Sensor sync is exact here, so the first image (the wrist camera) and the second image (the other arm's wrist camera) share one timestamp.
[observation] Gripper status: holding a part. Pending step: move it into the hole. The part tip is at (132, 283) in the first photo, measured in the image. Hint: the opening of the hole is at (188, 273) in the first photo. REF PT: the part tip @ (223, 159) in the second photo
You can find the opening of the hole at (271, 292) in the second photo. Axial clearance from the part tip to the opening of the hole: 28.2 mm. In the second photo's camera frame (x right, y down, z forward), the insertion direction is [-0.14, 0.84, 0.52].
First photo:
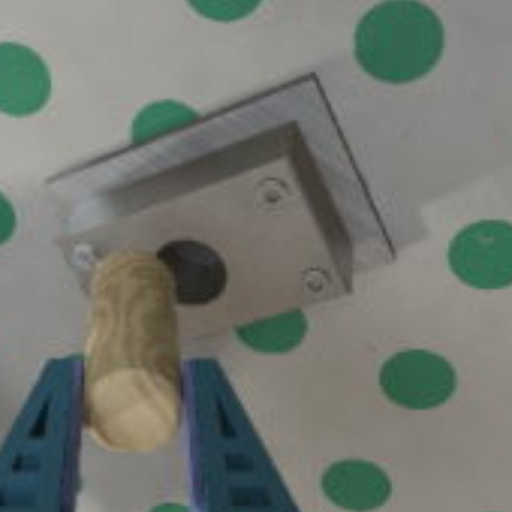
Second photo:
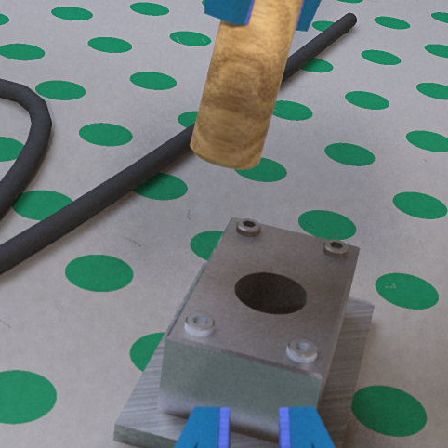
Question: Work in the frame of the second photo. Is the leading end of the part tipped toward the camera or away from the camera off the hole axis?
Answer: Toward
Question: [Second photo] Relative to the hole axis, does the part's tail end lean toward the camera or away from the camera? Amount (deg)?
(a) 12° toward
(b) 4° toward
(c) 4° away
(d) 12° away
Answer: d
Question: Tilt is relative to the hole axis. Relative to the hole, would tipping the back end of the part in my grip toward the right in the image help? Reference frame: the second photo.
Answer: No
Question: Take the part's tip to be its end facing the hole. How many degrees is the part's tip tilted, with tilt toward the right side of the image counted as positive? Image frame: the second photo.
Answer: -6°
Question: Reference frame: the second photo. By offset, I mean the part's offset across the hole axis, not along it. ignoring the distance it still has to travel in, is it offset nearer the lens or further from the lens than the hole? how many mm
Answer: further from the lens, 4.0 mm
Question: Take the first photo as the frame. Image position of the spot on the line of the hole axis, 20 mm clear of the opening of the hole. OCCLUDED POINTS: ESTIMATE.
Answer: (170, 326)
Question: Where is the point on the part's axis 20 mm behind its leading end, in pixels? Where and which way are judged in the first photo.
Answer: (132, 346)
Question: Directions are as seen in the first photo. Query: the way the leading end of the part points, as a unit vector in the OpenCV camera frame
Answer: [0.00, -0.44, 0.90]
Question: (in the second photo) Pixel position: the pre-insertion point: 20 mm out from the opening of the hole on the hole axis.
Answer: (285, 213)
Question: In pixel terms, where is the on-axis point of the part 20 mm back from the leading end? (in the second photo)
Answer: (247, 65)
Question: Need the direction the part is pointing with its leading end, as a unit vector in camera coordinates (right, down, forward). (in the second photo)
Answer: [-0.25, 0.91, 0.33]
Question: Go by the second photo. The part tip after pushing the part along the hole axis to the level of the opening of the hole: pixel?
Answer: (207, 272)
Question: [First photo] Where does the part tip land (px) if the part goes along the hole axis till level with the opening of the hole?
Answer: (164, 211)
